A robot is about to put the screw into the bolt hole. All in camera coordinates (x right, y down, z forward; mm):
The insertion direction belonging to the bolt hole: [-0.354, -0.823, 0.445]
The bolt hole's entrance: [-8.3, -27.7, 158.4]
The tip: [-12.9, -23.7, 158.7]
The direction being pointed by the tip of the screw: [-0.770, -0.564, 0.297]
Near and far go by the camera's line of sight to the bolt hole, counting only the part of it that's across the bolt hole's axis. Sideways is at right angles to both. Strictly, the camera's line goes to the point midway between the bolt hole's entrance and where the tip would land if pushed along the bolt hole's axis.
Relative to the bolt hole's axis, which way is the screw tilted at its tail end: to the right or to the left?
right

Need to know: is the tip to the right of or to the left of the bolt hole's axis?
left

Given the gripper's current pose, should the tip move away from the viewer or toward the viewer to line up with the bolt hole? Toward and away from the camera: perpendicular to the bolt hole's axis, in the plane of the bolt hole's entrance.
toward

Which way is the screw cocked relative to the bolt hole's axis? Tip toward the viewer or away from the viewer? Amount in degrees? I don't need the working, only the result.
6.6 degrees toward
